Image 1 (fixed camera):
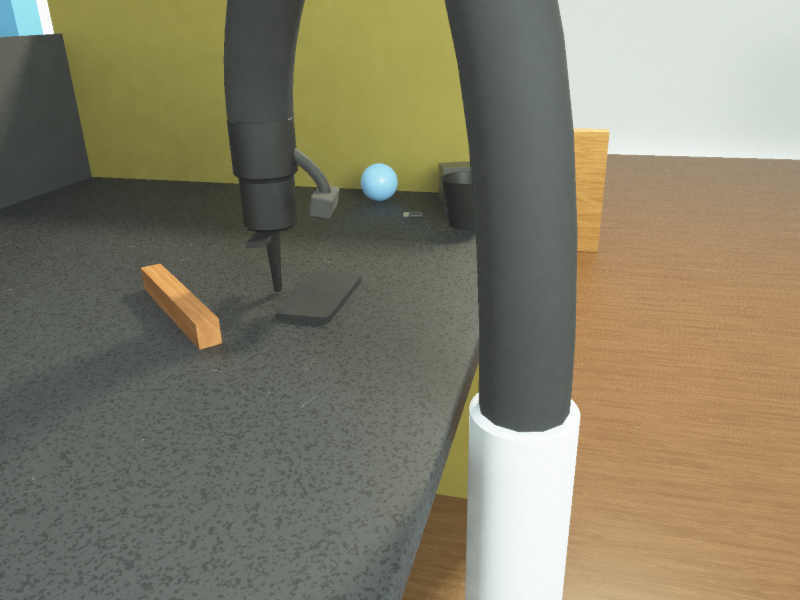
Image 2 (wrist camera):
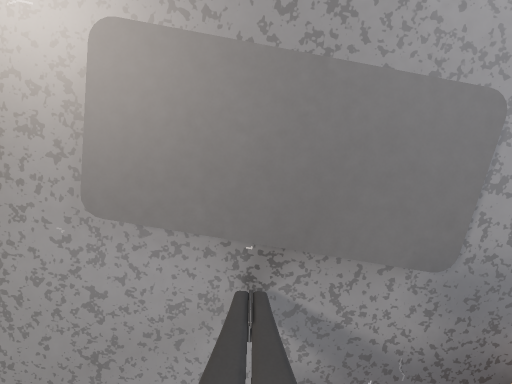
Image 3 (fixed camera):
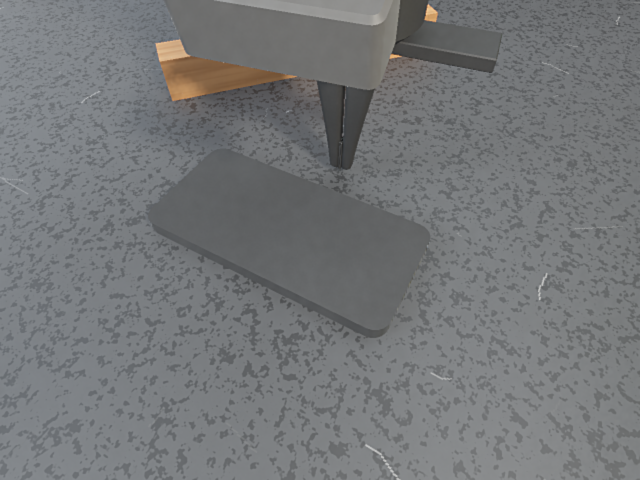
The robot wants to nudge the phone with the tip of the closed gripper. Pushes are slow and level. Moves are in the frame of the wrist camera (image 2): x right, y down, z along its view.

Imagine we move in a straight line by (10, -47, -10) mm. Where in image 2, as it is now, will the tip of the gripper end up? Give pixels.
(276, 178)

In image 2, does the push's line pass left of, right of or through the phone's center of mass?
Through it

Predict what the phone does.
It slides along with almost no turn.
